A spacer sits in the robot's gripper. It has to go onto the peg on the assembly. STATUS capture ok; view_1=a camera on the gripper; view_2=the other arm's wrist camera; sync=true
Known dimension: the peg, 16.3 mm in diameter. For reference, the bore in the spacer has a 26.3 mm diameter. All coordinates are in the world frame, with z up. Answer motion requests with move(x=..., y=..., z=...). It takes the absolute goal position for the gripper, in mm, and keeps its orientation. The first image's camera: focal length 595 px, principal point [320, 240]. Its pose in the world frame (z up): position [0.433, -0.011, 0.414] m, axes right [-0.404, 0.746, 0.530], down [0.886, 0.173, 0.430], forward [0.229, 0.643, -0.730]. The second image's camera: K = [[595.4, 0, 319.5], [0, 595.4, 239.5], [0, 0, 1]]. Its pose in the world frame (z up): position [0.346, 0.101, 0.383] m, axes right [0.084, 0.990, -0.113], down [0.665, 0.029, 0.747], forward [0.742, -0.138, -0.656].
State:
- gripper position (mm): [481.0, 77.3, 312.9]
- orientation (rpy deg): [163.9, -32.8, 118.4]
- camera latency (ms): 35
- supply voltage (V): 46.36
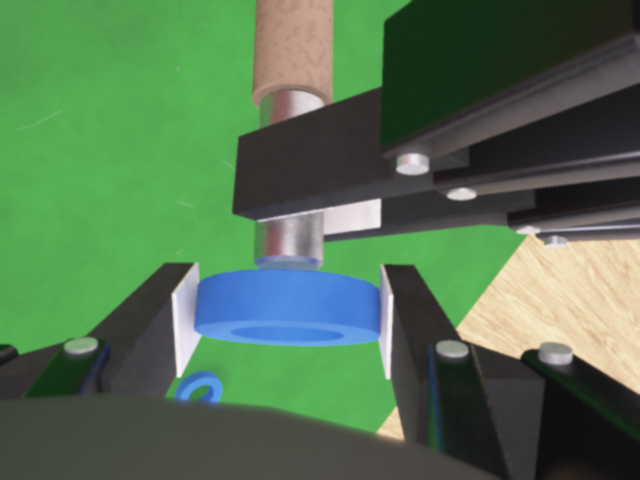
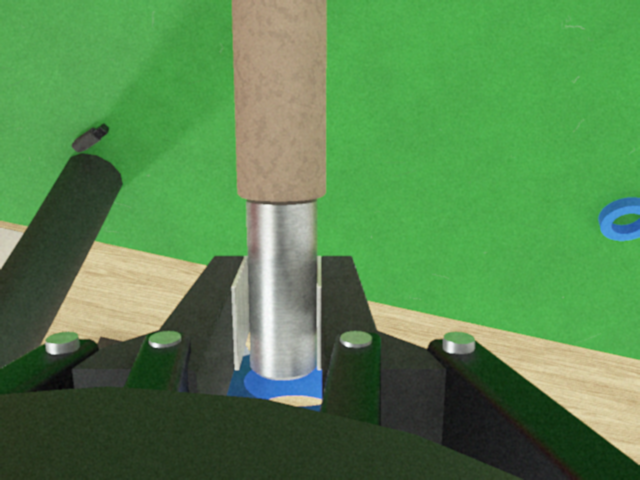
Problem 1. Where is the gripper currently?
[481.0, 77.3, 312.9]
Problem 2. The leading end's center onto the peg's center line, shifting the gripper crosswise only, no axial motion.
move(x=479.3, y=74.6, z=315.1)
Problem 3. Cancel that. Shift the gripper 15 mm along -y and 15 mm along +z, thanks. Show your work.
Now at [481.0, 77.3, 312.9]
Move by [0.0, -15.0, 15.0]
x: 481.0 + 0.0 = 481.0
y: 77.3 - 15.0 = 62.3
z: 312.9 + 15.0 = 327.9
So: move(x=481.0, y=62.3, z=327.9)
